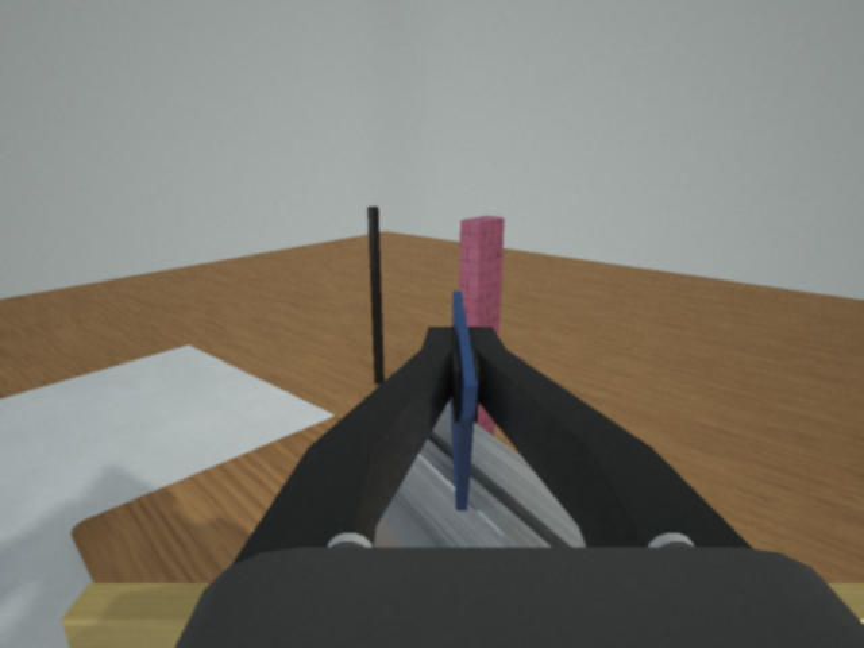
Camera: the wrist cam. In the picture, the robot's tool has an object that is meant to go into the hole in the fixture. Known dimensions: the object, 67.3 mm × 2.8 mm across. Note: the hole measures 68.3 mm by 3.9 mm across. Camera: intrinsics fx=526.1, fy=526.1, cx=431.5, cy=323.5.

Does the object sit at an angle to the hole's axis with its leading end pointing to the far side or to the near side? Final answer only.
Far side
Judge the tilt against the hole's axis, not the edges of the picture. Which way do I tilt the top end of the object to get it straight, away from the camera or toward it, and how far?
Away from the camera, 2 degrees
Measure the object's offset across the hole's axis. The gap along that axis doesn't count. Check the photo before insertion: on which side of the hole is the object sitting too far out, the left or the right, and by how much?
The left, 7.8 mm
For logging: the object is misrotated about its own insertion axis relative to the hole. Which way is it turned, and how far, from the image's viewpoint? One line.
clockwise 32 degrees
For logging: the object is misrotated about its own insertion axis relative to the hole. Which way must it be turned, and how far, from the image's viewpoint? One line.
counterclockwise 32 degrees
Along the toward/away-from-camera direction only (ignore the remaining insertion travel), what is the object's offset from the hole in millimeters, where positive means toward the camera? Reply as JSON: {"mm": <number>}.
{"mm": -19.7}
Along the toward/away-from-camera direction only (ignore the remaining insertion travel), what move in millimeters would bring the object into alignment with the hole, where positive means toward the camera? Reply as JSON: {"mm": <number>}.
{"mm": 19.7}
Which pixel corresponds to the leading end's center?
(455, 434)
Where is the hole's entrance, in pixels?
(482, 479)
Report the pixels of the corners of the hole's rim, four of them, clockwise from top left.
(412, 425), (423, 422), (583, 556), (570, 563)
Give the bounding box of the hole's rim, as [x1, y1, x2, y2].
[412, 422, 583, 563]
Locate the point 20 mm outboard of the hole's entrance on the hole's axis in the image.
(484, 412)
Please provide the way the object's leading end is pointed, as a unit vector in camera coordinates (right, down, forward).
[-0.04, 0.93, 0.37]
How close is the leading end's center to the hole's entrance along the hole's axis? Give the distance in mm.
1.6 mm
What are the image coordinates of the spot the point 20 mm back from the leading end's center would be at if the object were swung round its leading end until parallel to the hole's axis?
(457, 374)
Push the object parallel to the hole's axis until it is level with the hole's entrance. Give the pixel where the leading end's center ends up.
(455, 438)
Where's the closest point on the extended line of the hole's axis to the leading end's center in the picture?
(482, 473)
